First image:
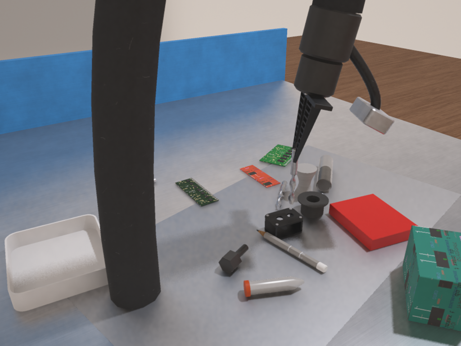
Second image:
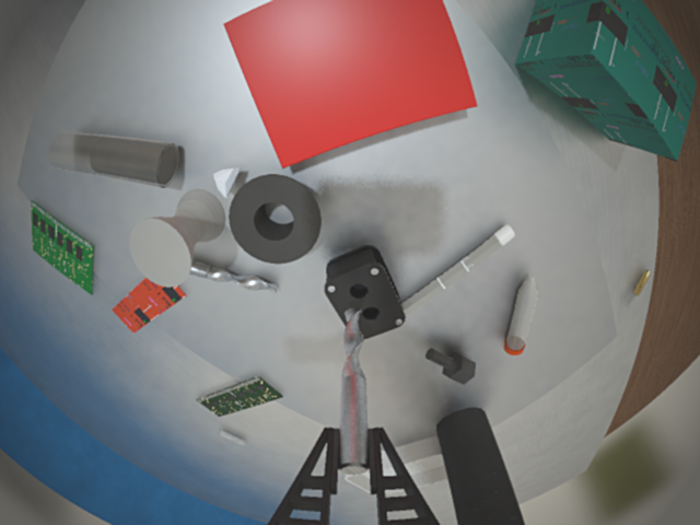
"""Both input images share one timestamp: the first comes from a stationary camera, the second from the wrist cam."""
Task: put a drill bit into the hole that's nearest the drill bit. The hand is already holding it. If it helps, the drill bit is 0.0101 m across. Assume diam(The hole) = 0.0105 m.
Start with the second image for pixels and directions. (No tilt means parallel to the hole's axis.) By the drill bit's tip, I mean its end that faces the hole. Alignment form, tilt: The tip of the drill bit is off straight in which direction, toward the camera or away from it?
The tip is off straight by 2° away from the camera.

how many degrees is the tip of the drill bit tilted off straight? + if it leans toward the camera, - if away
-2°

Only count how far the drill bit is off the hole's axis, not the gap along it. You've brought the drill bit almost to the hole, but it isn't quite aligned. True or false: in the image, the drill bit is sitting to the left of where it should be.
True

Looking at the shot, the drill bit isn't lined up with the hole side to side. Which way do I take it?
Right

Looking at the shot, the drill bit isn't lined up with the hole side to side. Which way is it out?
Left

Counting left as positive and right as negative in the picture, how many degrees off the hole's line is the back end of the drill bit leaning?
2°

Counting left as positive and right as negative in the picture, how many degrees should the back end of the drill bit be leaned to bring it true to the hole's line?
-2°
